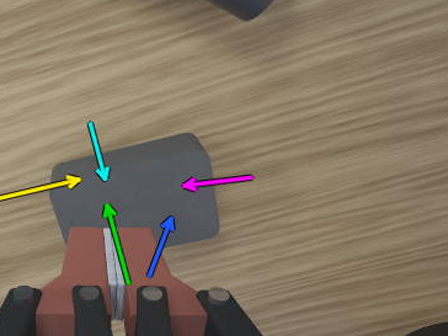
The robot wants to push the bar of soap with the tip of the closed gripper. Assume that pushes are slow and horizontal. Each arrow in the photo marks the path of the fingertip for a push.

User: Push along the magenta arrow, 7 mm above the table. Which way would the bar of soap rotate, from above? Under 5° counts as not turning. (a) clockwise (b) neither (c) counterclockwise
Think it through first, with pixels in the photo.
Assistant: The push goes from (251, 177) to (184, 185).
In the photo, it goes mostly left.
The center of mass is at (133, 200). Projected to the push's height, it's at (131, 194).
The push's line passes through the center of mass.
Pushing left, through the center of mass, slides it with almost no turn.
Answer: b
